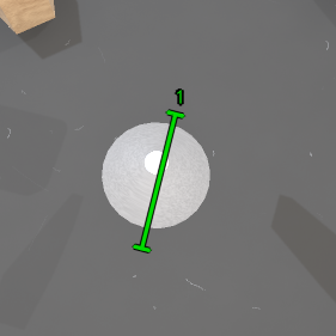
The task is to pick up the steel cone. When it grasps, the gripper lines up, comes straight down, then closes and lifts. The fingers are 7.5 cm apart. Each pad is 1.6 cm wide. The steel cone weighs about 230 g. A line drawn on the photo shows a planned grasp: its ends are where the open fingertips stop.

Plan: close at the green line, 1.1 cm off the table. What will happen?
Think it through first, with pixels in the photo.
Open fingertips: (141, 248) and (175, 114)
Way in: clear.
The fingers overlap it by 1.3 cm from their tips.
They meet a corner or a slope.
That's too steep for friction to hold.
Answer: It slips out of the fingers as they lift.
